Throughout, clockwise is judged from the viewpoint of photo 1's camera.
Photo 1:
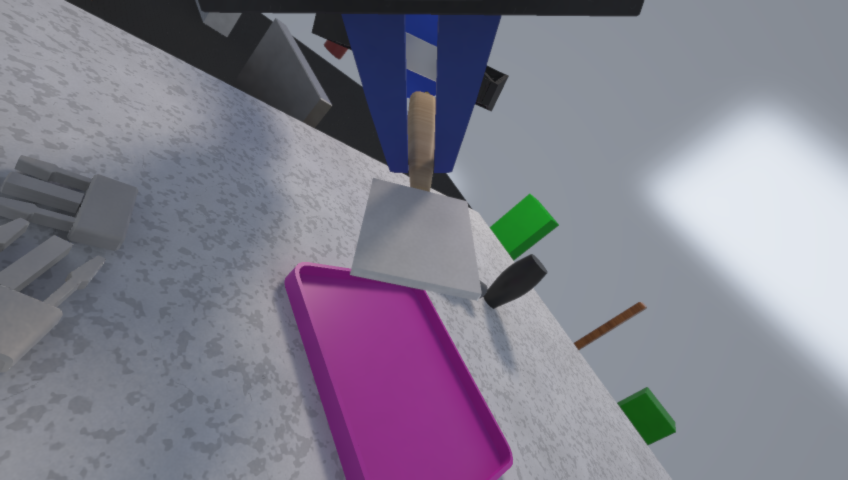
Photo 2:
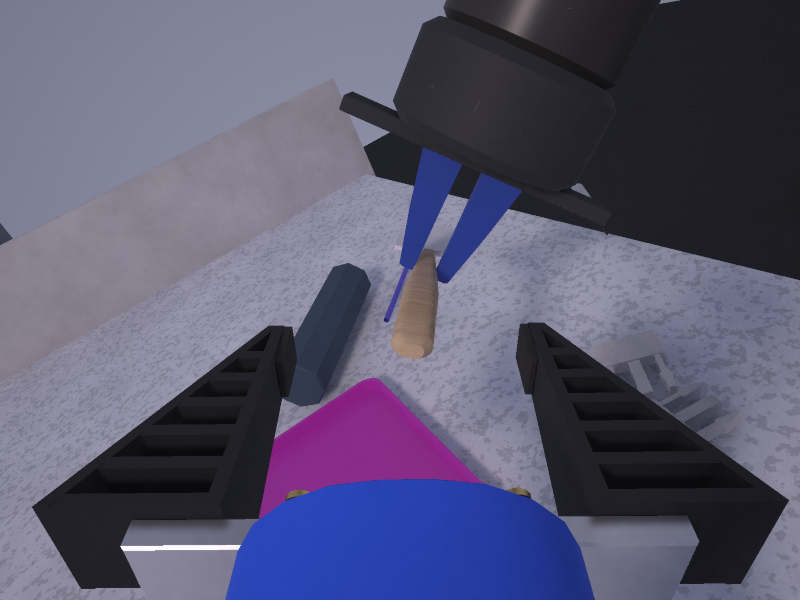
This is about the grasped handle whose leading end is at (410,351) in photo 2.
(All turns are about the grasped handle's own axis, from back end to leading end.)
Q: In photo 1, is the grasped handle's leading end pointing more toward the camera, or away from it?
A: away
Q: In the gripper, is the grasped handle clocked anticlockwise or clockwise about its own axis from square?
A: clockwise
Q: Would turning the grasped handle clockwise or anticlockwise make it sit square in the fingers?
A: anticlockwise
